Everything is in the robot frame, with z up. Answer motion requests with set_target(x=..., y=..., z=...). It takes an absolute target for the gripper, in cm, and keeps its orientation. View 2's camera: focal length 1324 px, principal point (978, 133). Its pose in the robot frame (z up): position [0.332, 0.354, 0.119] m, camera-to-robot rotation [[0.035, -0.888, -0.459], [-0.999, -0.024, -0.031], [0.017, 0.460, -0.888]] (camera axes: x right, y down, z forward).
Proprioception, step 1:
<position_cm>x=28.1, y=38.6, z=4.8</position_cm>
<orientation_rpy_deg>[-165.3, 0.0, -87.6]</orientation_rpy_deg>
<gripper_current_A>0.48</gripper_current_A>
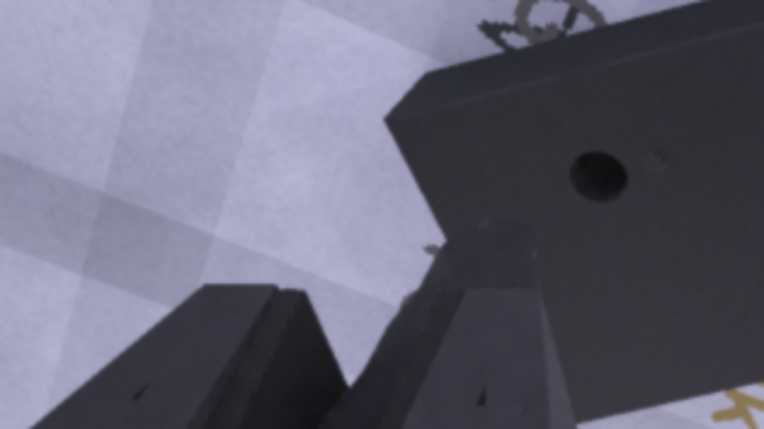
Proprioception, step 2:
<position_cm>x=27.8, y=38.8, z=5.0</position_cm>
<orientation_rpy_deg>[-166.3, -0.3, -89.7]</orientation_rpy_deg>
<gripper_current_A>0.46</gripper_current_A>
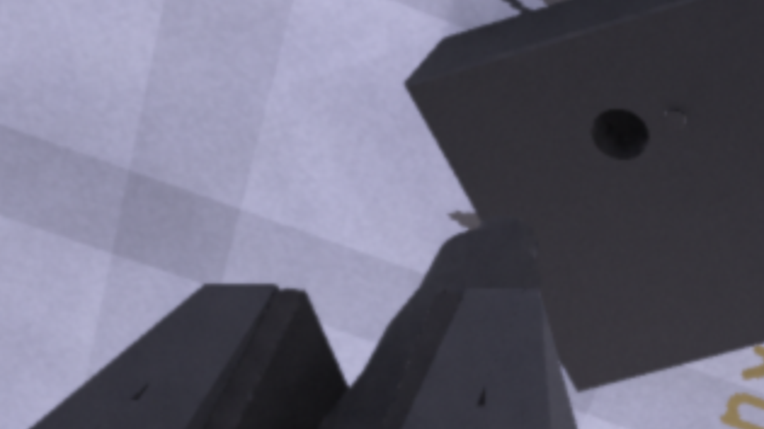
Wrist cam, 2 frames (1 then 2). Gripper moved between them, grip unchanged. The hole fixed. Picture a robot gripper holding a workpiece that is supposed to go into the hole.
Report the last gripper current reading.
0.46 A
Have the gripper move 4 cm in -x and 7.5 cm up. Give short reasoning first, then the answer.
Now at x=27.8, y=38.8, z=5.0
Move by x=-4.0, y=0.0, z=7.5
x: 27.8 - 4.0 = 23.8
y: 38.8 + 0.0 = 38.8
z: 5.0 + 7.5 = 12.5
Answer: set_target(x=23.8, y=38.8, z=12.5)
